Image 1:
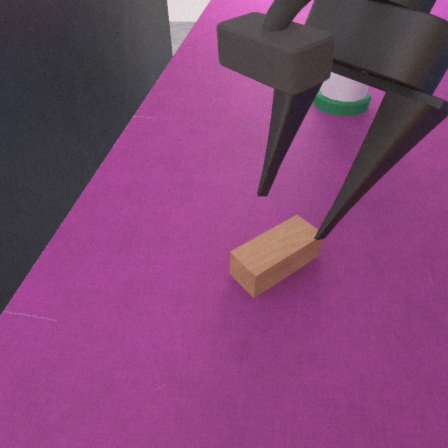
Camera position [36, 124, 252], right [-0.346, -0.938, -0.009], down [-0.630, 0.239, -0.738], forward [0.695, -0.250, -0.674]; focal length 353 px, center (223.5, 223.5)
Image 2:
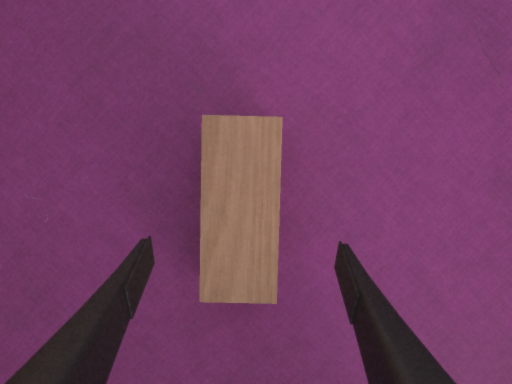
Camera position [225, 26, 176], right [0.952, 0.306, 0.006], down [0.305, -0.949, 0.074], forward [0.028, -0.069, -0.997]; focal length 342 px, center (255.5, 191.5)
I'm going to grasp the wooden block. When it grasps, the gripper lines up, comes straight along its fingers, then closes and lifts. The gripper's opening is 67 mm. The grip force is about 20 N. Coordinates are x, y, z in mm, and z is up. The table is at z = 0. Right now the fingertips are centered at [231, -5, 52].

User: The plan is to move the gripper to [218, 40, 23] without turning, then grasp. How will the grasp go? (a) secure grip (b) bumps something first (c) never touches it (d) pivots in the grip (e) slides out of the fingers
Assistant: a

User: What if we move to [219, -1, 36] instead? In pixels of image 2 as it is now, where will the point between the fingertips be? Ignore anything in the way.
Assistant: [221, 225]

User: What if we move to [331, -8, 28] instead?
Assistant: [458, 312]

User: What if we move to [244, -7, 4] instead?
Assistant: [268, 240]
